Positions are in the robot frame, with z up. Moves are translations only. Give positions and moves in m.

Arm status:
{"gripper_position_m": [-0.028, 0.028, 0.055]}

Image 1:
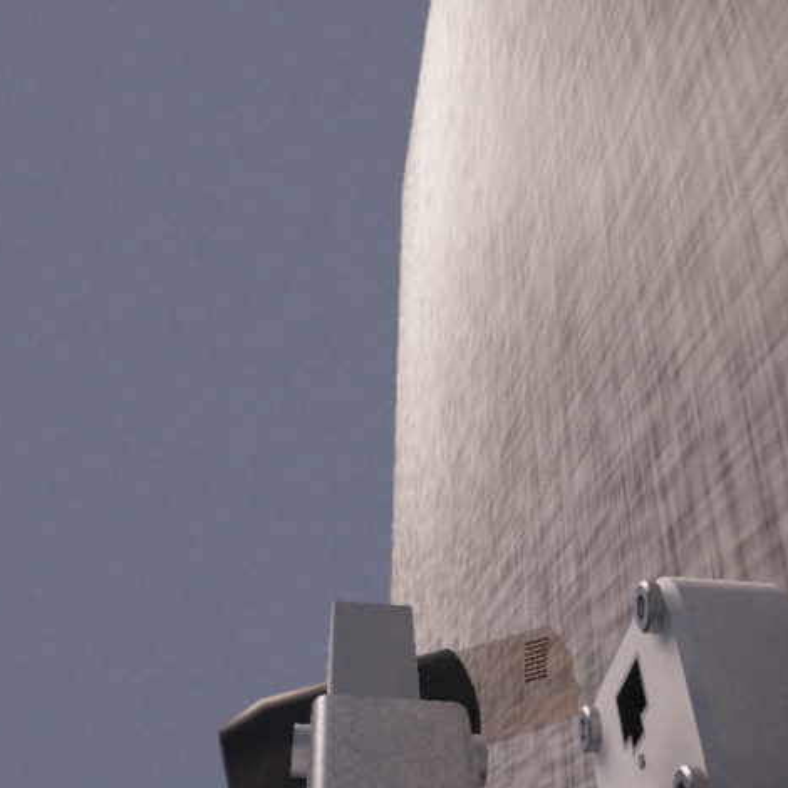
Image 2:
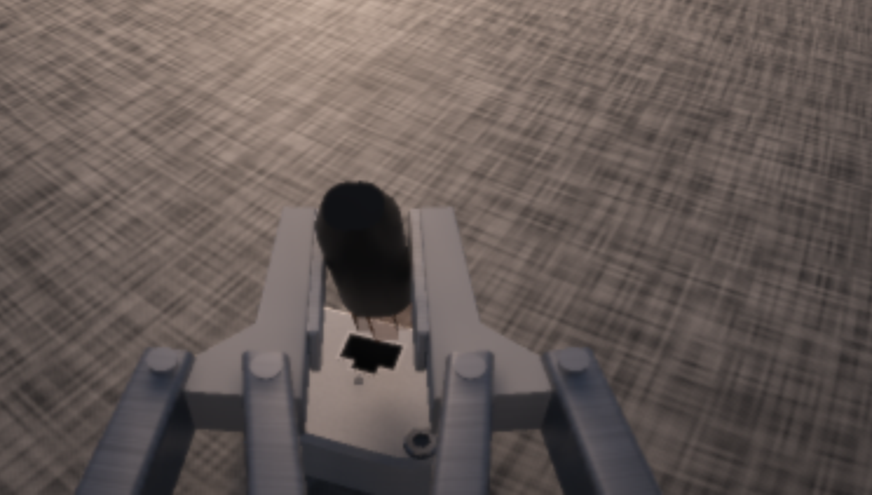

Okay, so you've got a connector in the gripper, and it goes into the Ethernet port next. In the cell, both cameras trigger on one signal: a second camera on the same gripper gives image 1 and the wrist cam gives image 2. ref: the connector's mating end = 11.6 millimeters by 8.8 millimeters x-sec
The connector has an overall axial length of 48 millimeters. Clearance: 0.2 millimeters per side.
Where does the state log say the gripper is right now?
[-0.028, 0.028, 0.055]
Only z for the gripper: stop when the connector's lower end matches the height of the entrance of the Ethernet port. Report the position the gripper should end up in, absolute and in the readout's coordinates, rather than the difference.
[-0.028, 0.028, 0.045]
